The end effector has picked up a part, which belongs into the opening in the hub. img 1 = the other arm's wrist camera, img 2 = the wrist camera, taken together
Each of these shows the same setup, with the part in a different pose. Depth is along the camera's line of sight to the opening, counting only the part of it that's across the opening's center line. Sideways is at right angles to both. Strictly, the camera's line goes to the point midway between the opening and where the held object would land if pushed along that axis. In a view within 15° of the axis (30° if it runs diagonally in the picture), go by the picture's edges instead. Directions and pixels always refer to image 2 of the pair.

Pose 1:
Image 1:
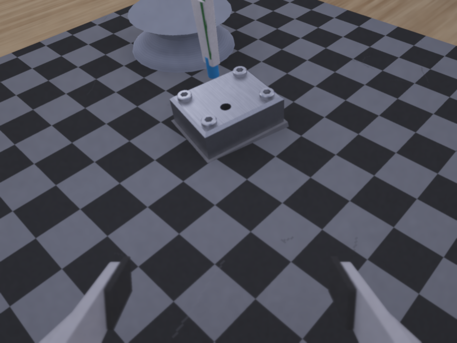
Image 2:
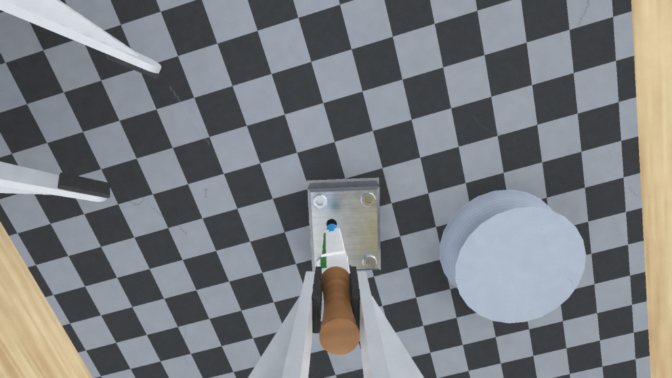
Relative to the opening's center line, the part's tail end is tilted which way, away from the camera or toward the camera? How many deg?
1 degree toward
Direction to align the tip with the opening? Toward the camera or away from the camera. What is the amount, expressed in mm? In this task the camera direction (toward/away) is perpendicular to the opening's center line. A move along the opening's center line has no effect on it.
3.6 mm away
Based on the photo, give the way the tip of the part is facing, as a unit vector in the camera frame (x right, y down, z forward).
[-0.03, -0.21, 0.98]

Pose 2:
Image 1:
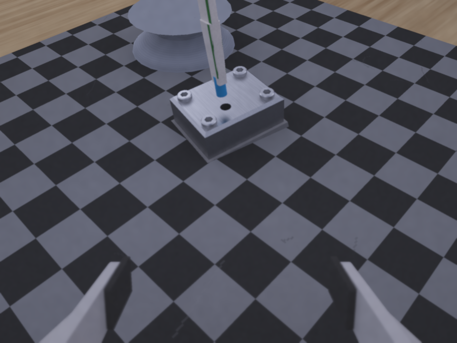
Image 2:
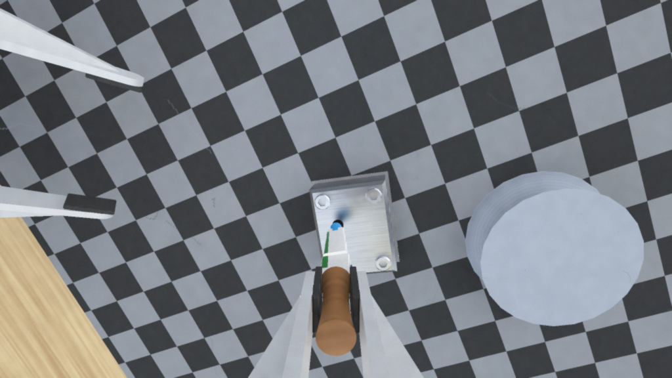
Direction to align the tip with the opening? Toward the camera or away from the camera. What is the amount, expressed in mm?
1.0 mm away
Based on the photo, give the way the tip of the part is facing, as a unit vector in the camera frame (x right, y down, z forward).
[0.00, -0.22, 0.98]

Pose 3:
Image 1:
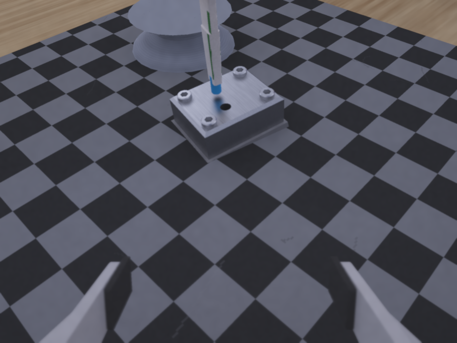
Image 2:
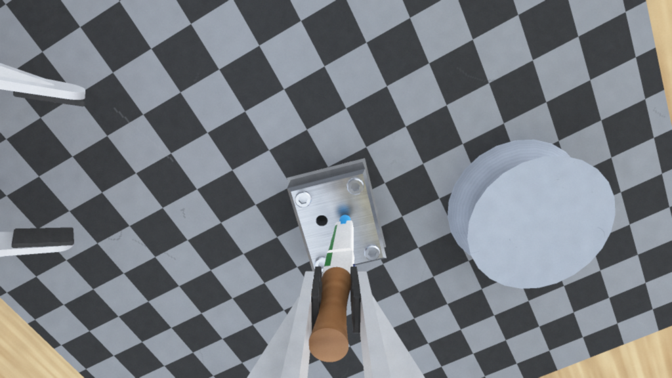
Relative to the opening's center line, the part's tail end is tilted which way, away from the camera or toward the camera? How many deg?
0 degrees
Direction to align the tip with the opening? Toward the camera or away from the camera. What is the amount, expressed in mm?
1.1 mm away
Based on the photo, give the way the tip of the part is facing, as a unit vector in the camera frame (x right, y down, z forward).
[0.07, -0.29, 0.96]

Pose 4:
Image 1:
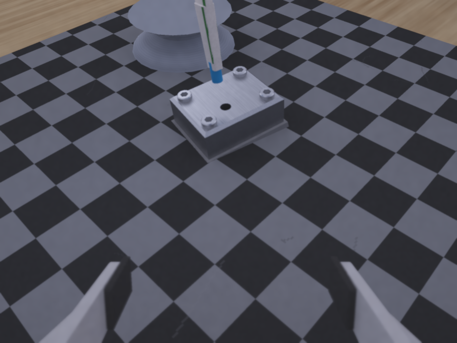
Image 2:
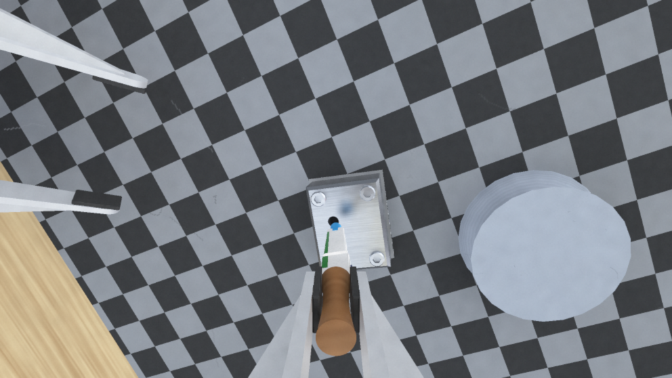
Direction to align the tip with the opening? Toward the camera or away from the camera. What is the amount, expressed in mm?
2.4 mm away
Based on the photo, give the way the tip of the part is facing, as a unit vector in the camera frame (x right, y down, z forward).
[0.00, -0.22, 0.98]
